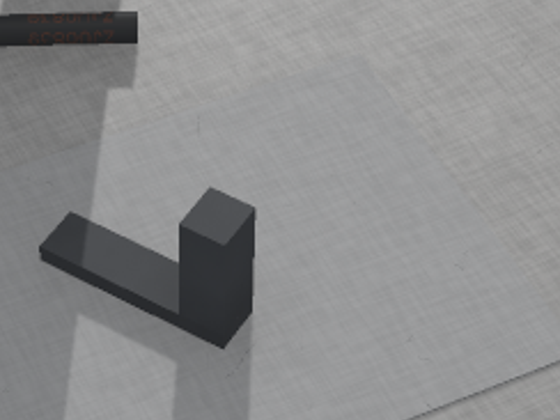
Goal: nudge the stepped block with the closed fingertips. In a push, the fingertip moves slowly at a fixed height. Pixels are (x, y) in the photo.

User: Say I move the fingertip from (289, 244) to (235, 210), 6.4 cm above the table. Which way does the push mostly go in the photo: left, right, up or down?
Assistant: left

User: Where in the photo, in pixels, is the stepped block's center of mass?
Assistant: (187, 269)

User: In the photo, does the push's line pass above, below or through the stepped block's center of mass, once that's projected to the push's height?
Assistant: Above it

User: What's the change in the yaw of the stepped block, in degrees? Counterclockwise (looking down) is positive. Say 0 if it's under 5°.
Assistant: 17
